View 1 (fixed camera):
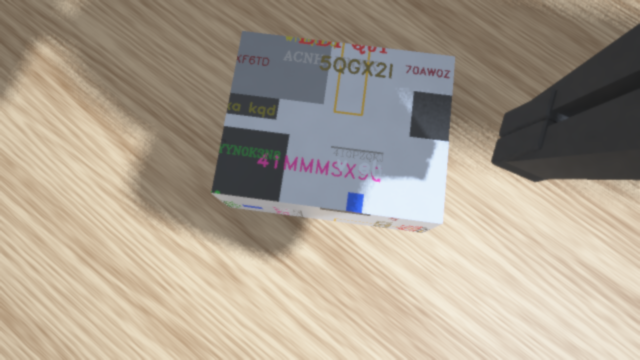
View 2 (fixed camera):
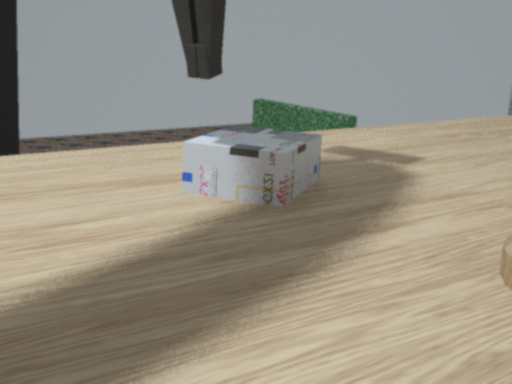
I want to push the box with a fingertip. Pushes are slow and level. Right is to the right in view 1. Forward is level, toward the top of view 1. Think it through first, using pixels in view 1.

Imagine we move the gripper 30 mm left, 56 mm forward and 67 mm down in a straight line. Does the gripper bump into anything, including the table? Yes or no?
Path of the gripper's tip: [520, 147] to [375, 71]
Height above the table: 75 mm to 8 mm
After 57 mm, a finger hits the box at [426, 115].
Answer: Yes
